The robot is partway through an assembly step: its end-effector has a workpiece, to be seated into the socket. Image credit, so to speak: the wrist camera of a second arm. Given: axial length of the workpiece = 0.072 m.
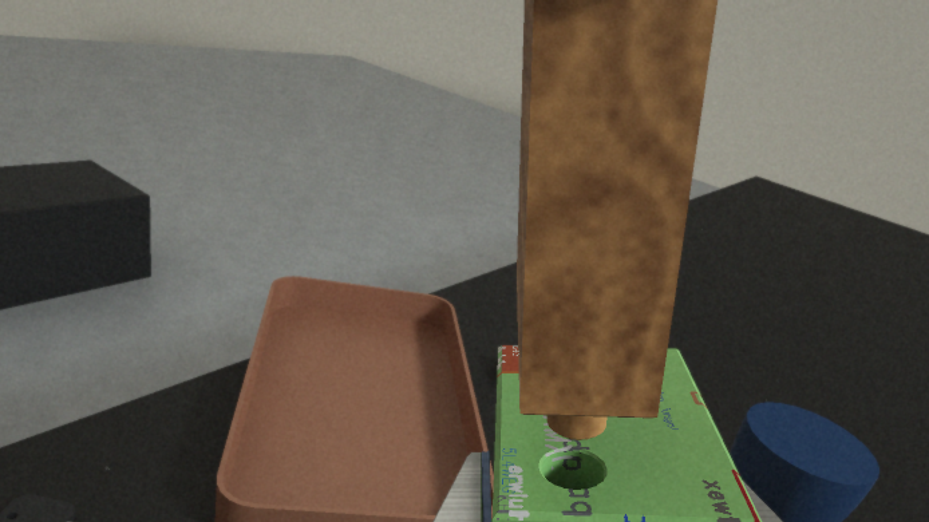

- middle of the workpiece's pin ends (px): x=568, y=379
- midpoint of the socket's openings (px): x=566, y=417
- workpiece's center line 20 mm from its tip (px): x=578, y=237
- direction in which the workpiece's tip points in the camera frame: [0.01, 0.89, 0.45]
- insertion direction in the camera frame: [0.01, 0.89, 0.45]
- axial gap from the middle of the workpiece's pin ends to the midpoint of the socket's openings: 6.4 mm
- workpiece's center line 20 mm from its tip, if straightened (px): x=578, y=237
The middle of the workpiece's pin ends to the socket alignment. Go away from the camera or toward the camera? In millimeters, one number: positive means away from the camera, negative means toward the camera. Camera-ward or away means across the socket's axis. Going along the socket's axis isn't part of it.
+0.2
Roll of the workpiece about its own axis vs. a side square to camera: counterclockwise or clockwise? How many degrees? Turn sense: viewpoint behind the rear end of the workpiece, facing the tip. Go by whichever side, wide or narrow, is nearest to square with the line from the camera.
6° counterclockwise
